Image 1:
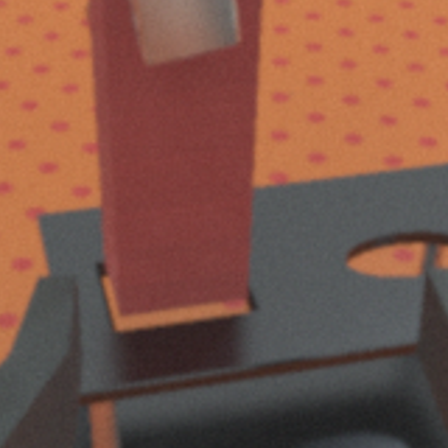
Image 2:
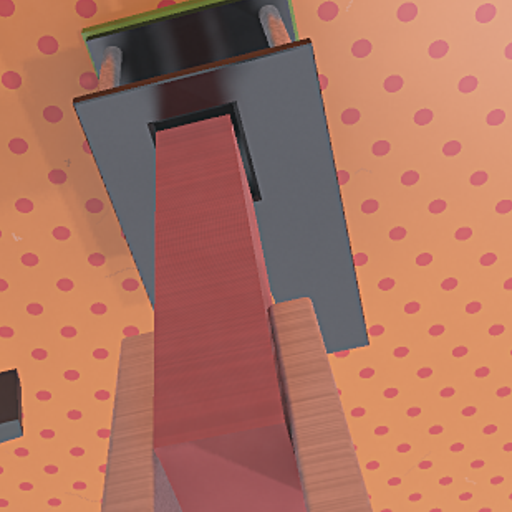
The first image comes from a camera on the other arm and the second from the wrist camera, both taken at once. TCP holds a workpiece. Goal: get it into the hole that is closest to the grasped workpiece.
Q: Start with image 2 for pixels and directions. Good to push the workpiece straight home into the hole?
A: Yes. It's lined up and straight, so push it straight in.
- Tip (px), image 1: (174, 279)
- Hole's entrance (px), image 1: (175, 286)
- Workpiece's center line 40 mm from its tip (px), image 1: (173, 91)
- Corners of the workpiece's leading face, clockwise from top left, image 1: (104, 260), (225, 244), (247, 298), (120, 317)
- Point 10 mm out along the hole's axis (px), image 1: (174, 244)
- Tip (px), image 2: (205, 167)
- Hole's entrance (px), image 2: (206, 163)
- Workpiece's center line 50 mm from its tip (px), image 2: (222, 331)
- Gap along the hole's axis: 1.8 mm
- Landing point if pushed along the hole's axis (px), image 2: (205, 162)
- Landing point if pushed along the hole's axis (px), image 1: (174, 287)
